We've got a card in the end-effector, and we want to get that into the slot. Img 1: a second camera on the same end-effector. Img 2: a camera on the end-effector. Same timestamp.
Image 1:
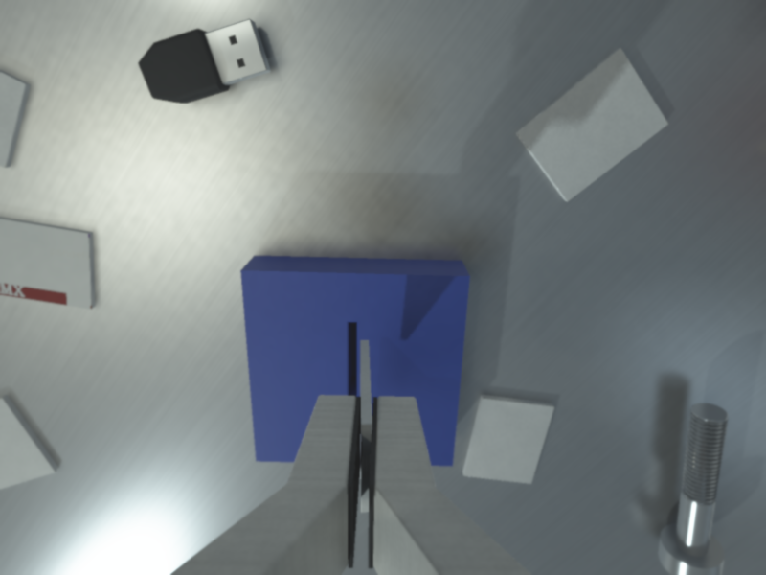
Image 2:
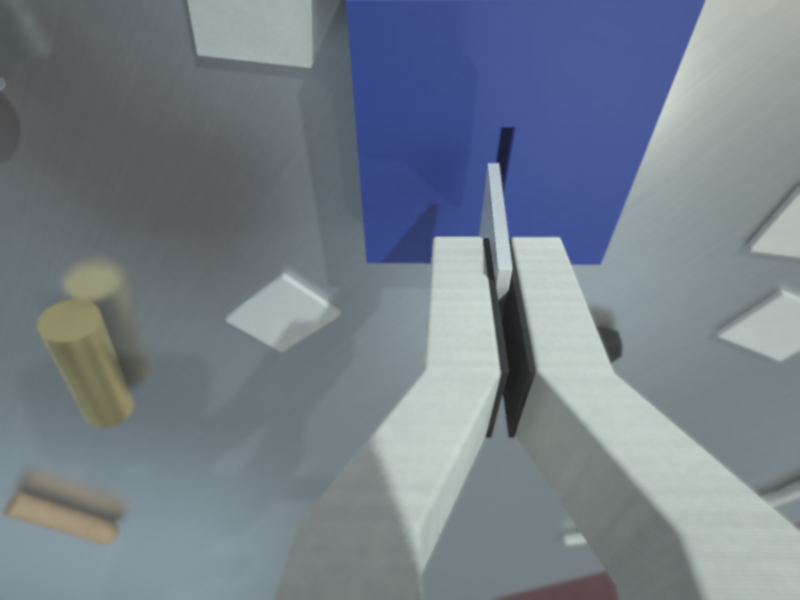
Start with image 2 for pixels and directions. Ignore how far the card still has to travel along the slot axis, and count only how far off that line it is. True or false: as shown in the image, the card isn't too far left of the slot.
False
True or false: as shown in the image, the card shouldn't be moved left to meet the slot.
True
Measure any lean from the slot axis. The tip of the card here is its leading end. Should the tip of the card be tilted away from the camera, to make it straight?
No
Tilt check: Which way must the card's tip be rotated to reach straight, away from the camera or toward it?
The tip must be rotated 5° toward the camera.
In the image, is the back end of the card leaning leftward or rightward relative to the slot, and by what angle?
Leftward, 2°
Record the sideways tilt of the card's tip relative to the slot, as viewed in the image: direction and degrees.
Right, 2°
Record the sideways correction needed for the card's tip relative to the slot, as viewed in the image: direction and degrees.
Left, 2°
